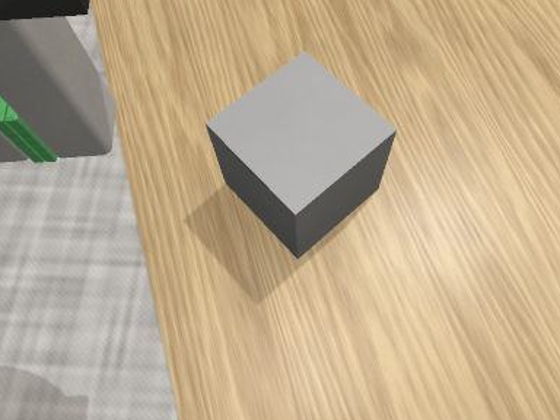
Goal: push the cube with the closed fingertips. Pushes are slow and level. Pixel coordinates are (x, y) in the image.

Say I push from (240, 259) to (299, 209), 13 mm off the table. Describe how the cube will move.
It slides, and turns counterclockwise by about 35° (seen from above).
